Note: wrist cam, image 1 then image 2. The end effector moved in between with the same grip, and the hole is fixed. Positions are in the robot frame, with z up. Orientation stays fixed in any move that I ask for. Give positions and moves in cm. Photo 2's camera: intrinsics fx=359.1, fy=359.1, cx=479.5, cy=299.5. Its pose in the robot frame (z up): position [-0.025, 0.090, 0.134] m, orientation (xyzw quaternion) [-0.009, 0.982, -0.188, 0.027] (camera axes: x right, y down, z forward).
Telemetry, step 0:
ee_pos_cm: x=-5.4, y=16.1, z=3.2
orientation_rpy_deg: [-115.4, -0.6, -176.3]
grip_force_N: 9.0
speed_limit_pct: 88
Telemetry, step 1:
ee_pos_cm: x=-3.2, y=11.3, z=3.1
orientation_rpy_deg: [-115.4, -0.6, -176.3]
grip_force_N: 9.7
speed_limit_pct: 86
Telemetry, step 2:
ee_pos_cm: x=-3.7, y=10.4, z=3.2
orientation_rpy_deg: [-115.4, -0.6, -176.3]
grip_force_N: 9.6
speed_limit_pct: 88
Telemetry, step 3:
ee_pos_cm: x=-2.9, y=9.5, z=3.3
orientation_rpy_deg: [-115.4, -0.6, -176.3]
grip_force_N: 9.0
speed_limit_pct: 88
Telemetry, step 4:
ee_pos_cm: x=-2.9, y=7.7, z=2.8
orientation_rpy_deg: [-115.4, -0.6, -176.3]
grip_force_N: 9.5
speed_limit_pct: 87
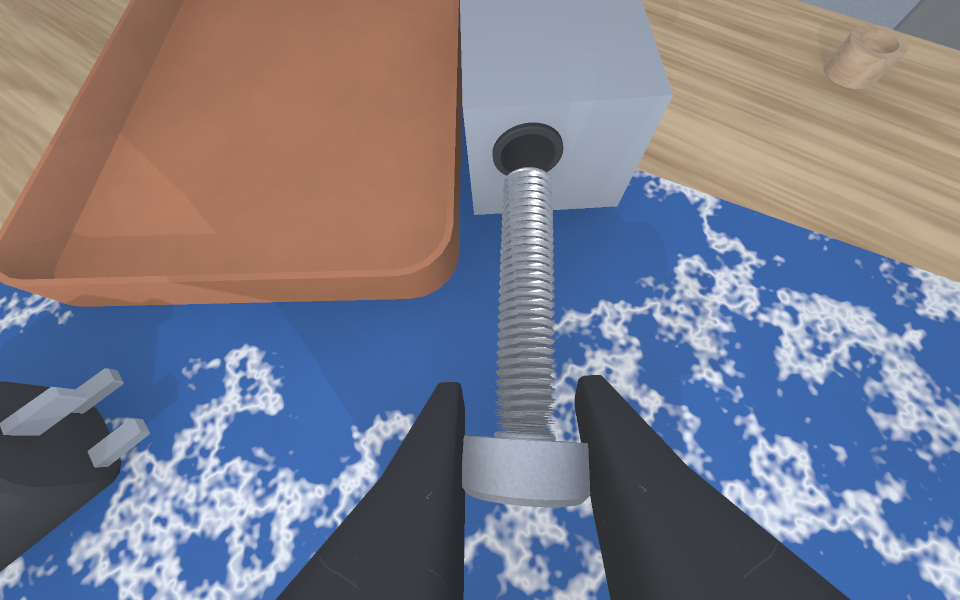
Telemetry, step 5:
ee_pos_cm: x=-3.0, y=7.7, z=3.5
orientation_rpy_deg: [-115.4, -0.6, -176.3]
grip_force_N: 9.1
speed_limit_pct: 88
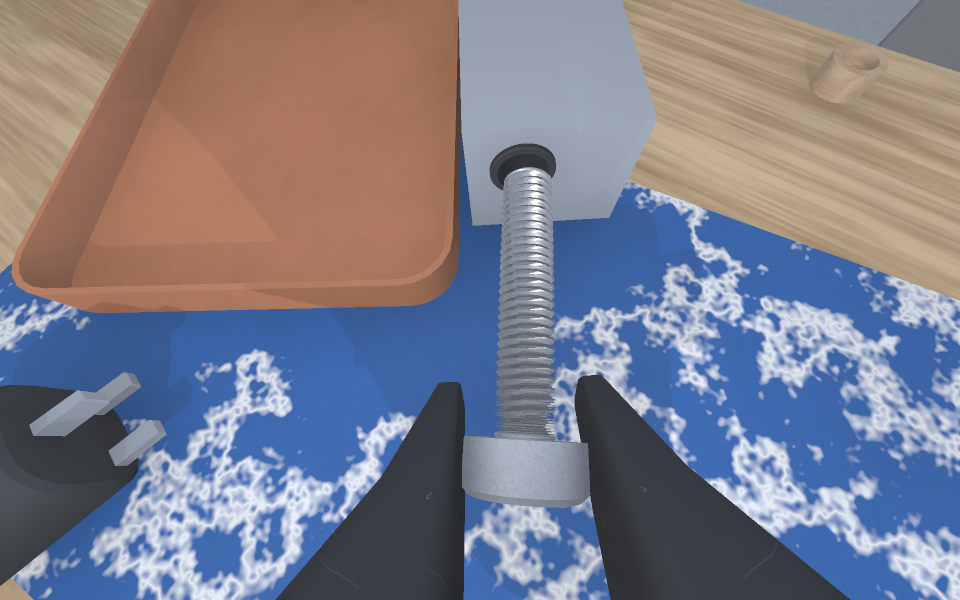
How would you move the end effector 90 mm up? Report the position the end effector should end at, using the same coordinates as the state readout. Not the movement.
x=-3.0, y=7.7, z=12.5

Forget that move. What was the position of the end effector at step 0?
x=-5.4, y=16.1, z=3.2
